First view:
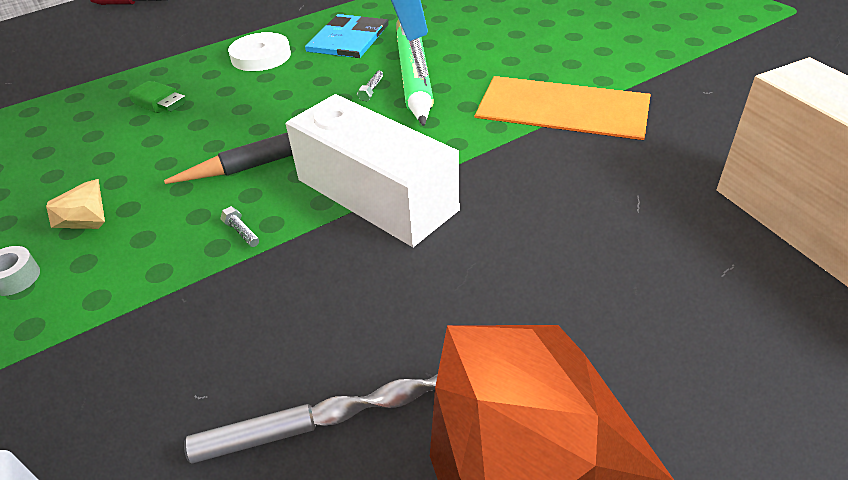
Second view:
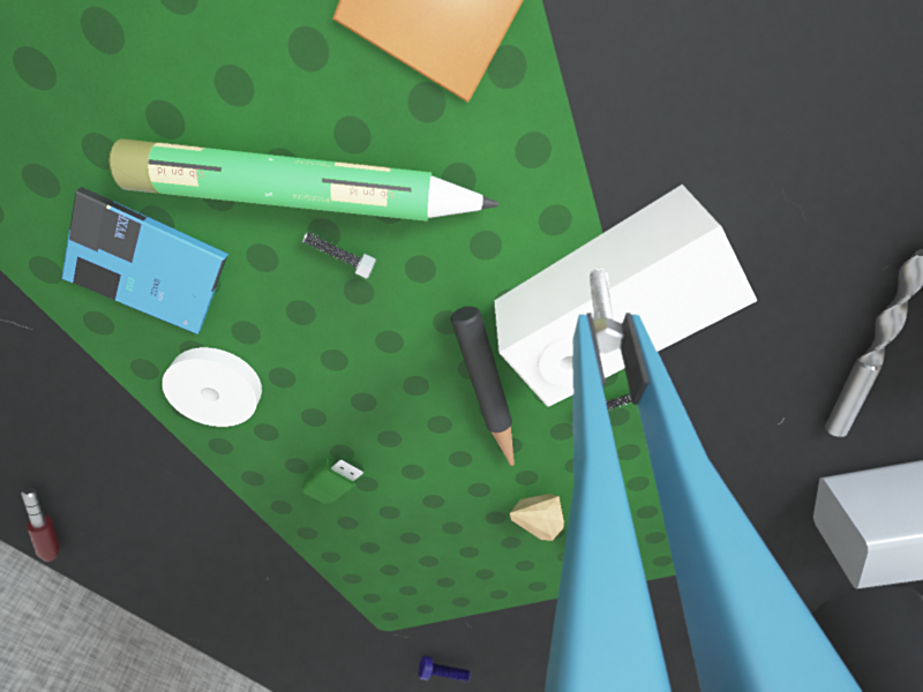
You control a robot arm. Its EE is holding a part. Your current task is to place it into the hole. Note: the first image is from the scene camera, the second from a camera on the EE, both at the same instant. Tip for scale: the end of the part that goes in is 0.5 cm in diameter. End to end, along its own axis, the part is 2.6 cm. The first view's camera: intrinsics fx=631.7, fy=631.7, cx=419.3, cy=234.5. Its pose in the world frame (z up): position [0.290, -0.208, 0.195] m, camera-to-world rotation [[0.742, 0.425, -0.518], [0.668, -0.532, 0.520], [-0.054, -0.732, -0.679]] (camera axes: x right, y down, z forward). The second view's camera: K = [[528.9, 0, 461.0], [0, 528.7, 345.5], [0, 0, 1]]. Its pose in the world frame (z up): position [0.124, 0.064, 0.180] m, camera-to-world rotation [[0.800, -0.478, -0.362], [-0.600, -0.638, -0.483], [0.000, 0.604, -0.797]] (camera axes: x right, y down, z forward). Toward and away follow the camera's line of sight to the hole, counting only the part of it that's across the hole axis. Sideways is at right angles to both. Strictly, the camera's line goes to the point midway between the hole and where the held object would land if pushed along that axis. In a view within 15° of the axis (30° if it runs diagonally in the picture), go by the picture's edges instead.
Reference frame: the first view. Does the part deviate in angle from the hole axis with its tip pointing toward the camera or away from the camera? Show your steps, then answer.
If it were straight, the part would be seen about 61° from end-on
It's seen about 66° from end-on
Its tail end leans 66 - 61 = 5° away from the camera, so its tip points toward the camera
=> toward

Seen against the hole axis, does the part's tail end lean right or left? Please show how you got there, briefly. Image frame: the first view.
Tip at (423, 75)
10 mm back along its center line: (418, 55)
If it were straight, that would be at (422, 55)
The difference has a component of 4.0 px left
At about 2.22 px/mm, that's 4.0 / 2.22 = 1.8 mm
Its tail end leans asin(1.8 / 10) = 10° that way, so its tip points right
=> left

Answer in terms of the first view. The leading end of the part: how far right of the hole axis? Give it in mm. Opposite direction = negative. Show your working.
Tip at (423, 75), hole at (335, 113)
Gap along the axis ≈ 12.9 mm
Pushed straight in, it lands at (424, 100)
Its miss has a component of 90.3 px right
Scale that way ≈ 2.13 px/mm
Offset = 90.3 / 2.13 = 42.4 mm
=> 42.4

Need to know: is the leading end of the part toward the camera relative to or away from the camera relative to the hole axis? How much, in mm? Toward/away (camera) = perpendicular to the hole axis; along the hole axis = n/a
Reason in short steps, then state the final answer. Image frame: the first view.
The first view: tip at (423, 75), hole at (335, 113)
The second view: tip at (598, 274), hole at (569, 364)
Let g be the gap along the axis, d the offset away from the first view's camera, and s the offset to the right in the first view
s ≈ 42.4 mm
In the first view it looks 10.9 mm out along the axis: 0.86 g + 0.52 d - 0.04 s = 10.9
In the second view it looks 13.7 mm across the axis (right is positive): -0.92 d + 0.39 s = 13.7
Solving: g = 12.8 mm, d = 3.1 mm
=> away, 3.1 mm
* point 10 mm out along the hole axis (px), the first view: (332, 94)
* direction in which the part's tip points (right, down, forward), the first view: [0.24, 0.76, 0.61]
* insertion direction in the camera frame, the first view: [0.05, 0.73, 0.68]
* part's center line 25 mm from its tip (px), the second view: (605, 339)
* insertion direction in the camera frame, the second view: [0.00, -0.60, 0.80]
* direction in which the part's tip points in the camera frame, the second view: [0.10, -0.73, 0.68]
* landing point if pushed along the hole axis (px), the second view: (589, 253)

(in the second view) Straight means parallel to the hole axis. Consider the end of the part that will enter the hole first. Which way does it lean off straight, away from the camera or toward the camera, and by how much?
Toward the camera, 7°
